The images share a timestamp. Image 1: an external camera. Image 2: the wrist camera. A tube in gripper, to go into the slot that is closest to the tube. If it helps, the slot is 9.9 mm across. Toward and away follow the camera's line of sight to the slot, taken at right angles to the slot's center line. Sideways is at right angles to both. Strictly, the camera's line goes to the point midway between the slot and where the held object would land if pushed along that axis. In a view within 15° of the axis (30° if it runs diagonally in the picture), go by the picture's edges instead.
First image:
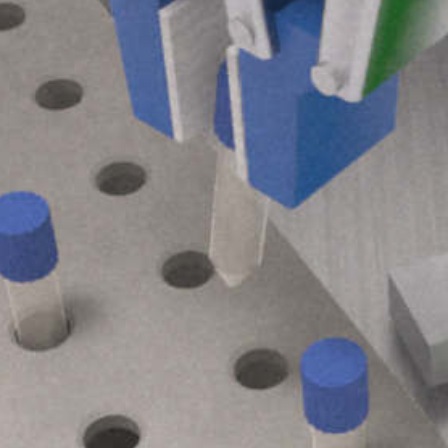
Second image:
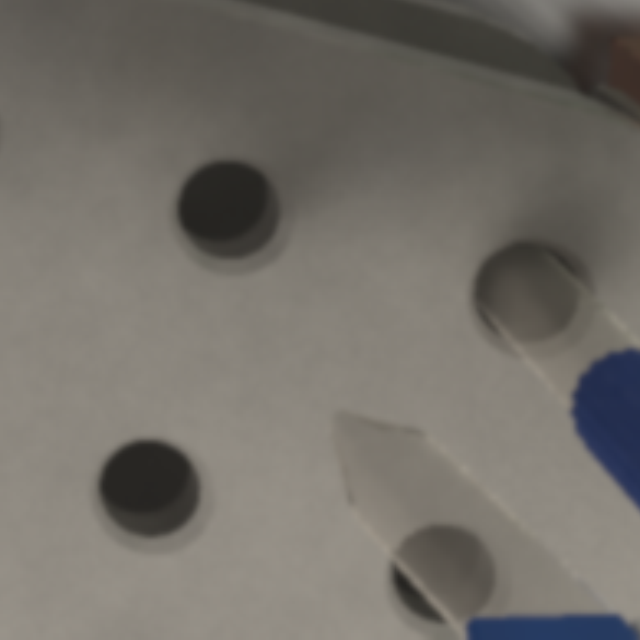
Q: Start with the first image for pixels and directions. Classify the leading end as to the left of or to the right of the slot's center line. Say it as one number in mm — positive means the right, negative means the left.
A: -3.3

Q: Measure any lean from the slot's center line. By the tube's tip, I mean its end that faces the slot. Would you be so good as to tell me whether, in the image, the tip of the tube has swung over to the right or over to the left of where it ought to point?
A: It has swung 7° over to the left.

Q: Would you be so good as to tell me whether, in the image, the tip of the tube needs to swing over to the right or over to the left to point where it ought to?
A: It needs to swing 7° over to the right.

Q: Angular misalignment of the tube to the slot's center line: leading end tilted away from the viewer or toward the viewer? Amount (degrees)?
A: 8° away

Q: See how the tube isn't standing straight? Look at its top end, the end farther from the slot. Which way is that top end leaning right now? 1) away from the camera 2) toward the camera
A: 2

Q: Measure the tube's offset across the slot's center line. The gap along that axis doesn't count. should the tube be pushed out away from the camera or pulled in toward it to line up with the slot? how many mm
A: pushed out away from the camera, 3.1 mm
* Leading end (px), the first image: (232, 281)
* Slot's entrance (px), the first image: (260, 365)
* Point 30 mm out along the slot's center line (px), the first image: (248, 249)
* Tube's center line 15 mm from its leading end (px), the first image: (238, 228)
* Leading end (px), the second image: (341, 423)
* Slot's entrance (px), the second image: (232, 215)
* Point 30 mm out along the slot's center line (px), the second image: (356, 399)
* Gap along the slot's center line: 25.9 mm
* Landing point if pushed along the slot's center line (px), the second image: (236, 260)
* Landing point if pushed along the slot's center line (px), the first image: (243, 380)
